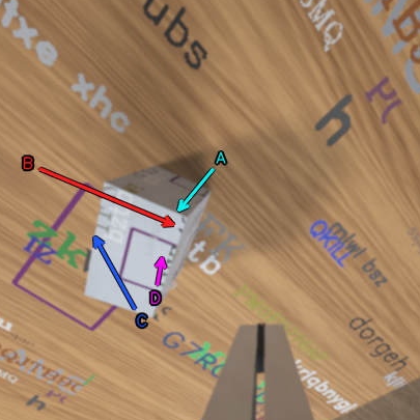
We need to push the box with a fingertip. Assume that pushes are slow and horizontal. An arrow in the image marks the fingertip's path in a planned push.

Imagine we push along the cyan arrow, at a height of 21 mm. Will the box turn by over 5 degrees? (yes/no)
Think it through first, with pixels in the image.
The push goes from (212, 169) to (179, 209).
In the image, it goes mostly down.
The center of mass is at (154, 237). Projected to the push's height, it's at (158, 233).
The push's line passes through the center of mass.
Pushing down, through the center of mass, slides it with almost no turn.
Answer: no
